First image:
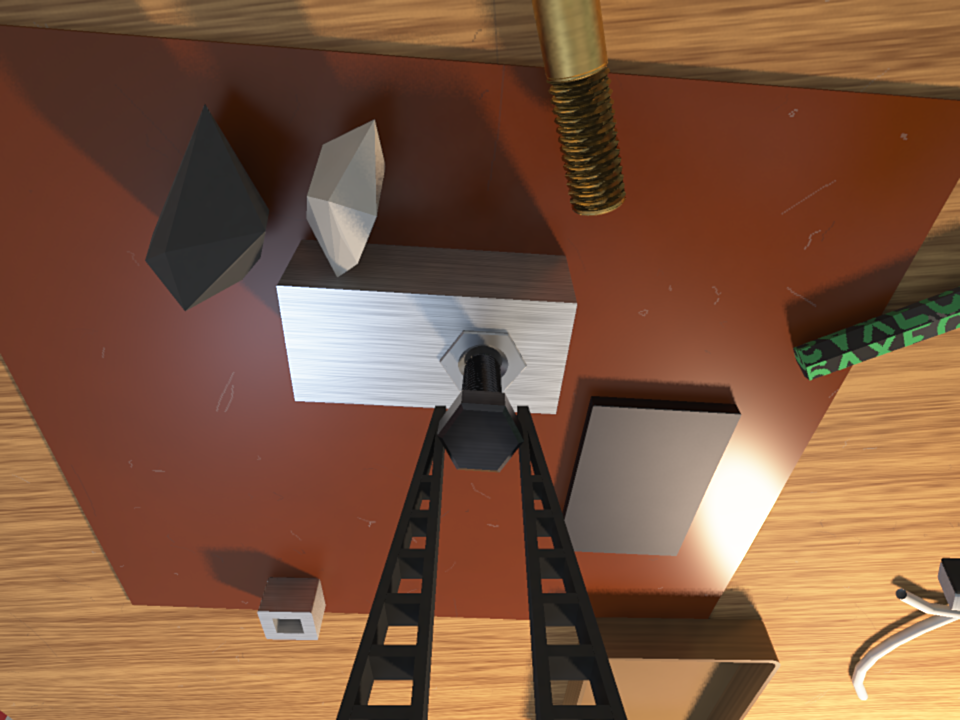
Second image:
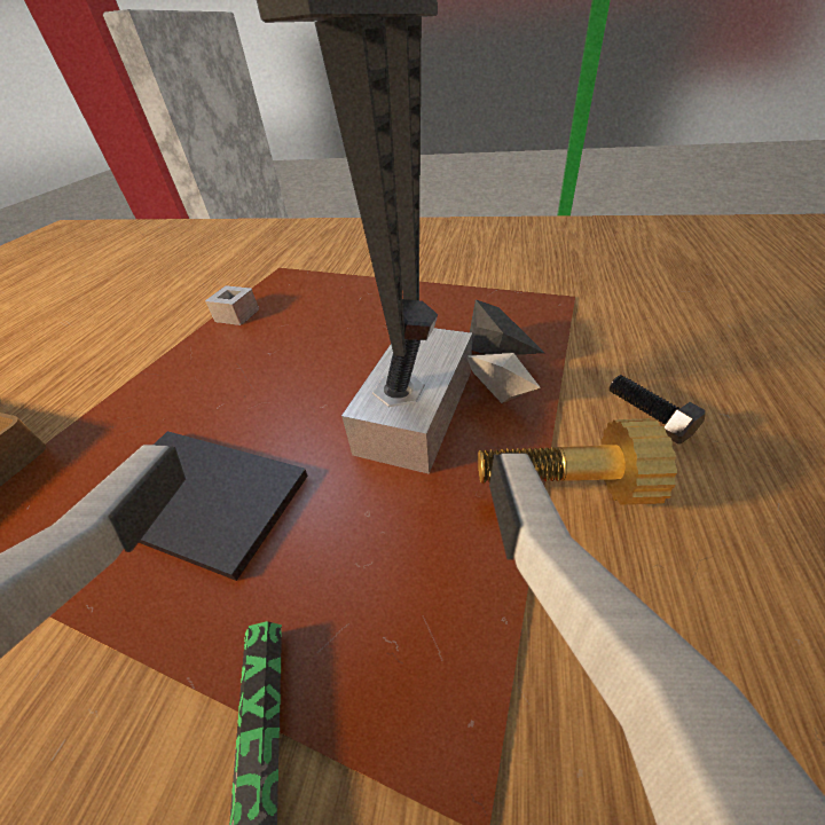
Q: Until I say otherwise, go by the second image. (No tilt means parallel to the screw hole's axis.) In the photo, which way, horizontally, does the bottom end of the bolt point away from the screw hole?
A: Left
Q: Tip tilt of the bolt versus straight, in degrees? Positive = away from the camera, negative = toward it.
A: +6°
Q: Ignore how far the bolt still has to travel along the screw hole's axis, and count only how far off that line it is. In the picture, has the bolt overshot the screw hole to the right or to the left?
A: It has overshot to the left.
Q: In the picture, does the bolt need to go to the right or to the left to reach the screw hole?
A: It needs to go to the right.
